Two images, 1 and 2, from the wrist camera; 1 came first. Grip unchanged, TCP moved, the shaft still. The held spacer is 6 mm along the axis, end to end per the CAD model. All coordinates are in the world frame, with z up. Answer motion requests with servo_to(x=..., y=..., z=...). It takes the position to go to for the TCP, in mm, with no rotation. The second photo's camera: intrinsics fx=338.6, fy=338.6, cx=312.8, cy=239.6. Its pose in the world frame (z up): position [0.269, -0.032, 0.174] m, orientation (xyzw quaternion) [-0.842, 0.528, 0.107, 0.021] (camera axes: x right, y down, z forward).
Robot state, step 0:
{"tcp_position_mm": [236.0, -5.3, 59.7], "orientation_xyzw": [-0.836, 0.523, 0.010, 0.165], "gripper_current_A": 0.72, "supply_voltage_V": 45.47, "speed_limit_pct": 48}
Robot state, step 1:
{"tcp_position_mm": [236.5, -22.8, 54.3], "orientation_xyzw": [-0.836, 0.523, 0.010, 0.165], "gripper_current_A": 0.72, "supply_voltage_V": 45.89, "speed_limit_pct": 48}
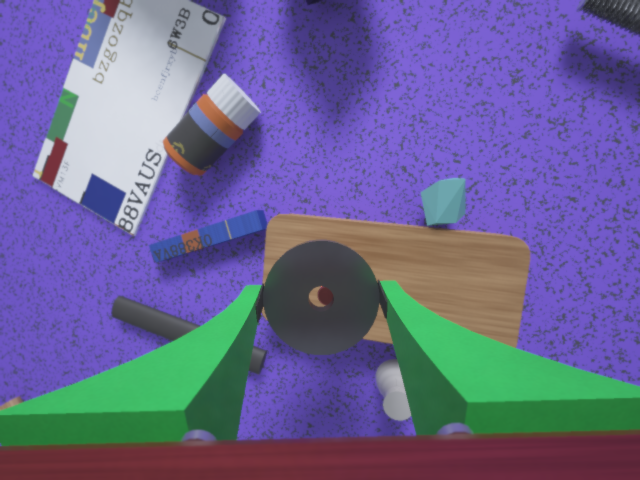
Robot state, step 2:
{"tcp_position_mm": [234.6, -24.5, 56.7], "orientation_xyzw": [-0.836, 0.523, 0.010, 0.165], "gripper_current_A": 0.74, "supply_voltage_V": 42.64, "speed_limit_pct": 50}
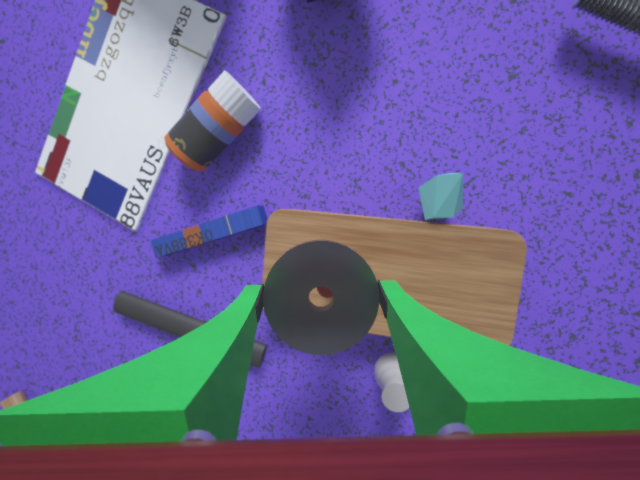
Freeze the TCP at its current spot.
servo_to(x=234.6, y=-24.5, z=56.7)

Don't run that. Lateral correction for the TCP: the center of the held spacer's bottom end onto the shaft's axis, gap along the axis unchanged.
servo_to(x=235.8, y=-25.0, z=56.7)

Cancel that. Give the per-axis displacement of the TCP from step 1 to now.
[-1.9, -1.7, 2.4]
